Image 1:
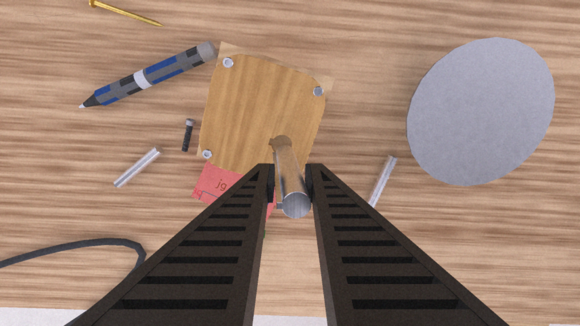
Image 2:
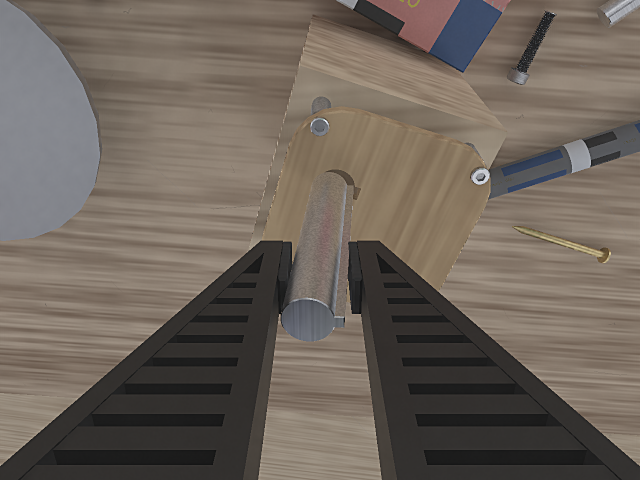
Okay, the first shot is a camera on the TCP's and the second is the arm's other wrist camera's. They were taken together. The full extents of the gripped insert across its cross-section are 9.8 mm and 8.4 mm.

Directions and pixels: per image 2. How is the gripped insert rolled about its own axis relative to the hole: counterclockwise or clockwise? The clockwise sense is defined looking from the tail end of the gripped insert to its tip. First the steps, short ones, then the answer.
Across its tip, its midline runs from [308, 187] to [350, 189]
Matched to the hole, that would run from [309, 182] to [349, 194]
So it's rolled about 17° counterclockwise
=> counterclockwise
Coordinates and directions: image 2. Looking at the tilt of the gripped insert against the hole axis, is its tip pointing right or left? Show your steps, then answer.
Tip at [329, 188]
30 mm back along its center line: [318, 256]
If it were straight, that would be at [327, 260]
The difference has a component of 9.4 px left
At about 5.48 px/mm, that's 9.4 / 5.48 = 1.7 mm
Its tail end leans asin(1.7 / 30) = 3° that way, so its tip points right
=> right
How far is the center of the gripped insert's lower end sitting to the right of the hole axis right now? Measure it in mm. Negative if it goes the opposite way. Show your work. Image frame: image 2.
Tip at [329, 188], hole at [335, 187]
Gap along the axis ≈ 6.1 mm
Pushed straight in, it lands at [329, 177]
Its miss has a component of 5.6 px left
Scale that way ≈ 4.1 px/mm
Offset = 5.6 / 4.1 = 1.4 mm
=> -1.4
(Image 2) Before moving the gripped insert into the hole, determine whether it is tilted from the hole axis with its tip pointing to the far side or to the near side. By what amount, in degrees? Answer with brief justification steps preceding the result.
If it were straight, the gripped insert would be seen about 26° from end-on
It's seen about 25° from end-on
Its tail end leans 26 - 25 = 1° to the near side, so its tip points to the far side
=> 1° to the far side
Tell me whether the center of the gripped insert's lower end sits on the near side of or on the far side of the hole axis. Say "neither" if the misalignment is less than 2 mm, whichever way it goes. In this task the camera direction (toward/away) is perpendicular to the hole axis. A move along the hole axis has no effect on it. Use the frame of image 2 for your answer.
near side
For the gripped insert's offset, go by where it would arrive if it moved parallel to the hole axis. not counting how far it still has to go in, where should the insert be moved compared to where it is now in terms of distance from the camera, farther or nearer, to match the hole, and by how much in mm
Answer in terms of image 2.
farther, 2.7 mm
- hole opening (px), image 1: [281, 145]
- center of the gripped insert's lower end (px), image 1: [285, 154]
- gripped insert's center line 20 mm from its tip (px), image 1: [288, 169]
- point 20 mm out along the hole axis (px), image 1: [281, 157]
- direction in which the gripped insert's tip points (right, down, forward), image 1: [-0.08, -0.33, 0.94]
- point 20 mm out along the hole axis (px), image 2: [335, 228]
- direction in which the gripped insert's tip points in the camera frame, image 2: [0.08, -0.50, 0.86]
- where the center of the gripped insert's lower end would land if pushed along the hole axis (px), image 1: [284, 150]
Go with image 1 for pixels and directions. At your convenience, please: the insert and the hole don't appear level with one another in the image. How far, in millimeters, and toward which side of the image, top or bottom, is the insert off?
Toward the bottom, 2.7 mm
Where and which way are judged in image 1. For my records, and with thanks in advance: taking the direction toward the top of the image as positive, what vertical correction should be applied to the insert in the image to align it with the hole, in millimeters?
+2.7 mm
